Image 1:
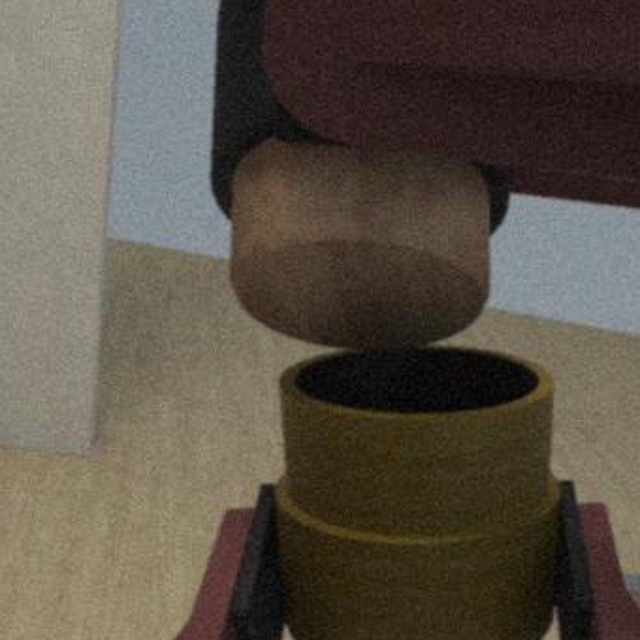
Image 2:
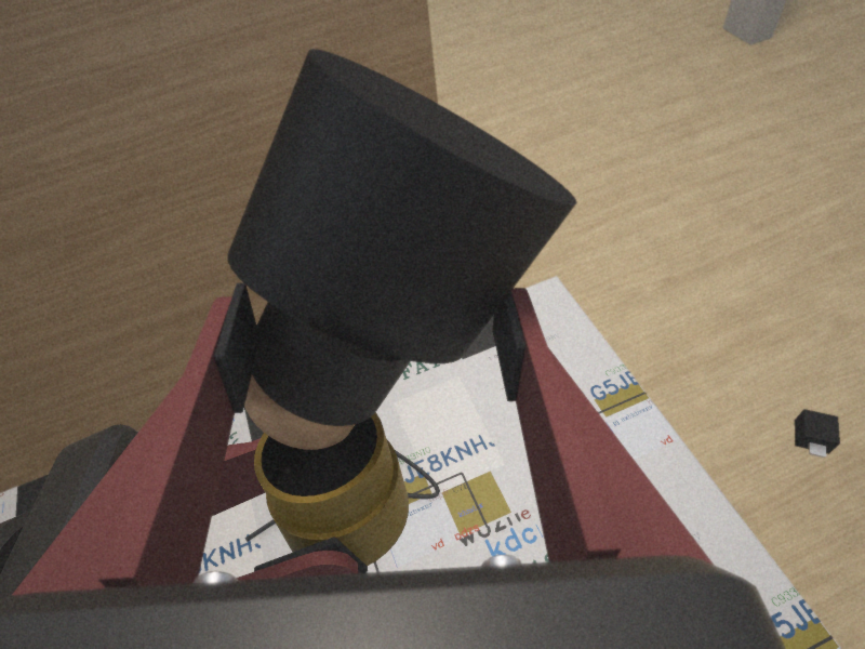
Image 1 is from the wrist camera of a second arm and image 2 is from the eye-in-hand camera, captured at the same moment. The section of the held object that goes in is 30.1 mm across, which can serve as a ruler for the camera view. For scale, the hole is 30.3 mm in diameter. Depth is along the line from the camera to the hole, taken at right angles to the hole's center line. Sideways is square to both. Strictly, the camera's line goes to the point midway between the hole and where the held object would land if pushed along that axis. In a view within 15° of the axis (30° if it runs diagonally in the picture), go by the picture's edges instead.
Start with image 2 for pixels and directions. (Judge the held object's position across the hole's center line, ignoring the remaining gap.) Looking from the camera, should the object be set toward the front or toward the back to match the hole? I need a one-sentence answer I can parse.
It should be set toward the front.

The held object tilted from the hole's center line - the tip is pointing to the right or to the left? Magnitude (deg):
left, 35 deg

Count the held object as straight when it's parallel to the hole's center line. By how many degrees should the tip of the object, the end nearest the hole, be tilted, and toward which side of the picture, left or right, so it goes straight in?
35° to the right

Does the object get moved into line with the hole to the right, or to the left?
right

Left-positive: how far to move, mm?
-0.9 mm
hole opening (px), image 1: (418, 377)
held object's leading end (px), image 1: (362, 301)
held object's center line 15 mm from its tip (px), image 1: (363, 186)
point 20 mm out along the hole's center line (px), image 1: (415, 208)
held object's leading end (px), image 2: (298, 403)
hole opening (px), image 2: (319, 444)
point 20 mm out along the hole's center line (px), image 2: (297, 392)
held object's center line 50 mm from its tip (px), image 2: (386, 250)
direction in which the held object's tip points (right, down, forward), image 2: [-0.49, 0.72, 0.49]
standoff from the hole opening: 9.8 mm
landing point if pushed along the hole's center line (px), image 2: (308, 427)
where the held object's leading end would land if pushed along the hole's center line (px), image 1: (365, 383)

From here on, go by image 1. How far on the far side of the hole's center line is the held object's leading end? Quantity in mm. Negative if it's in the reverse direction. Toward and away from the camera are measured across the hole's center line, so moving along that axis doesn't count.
-2.6
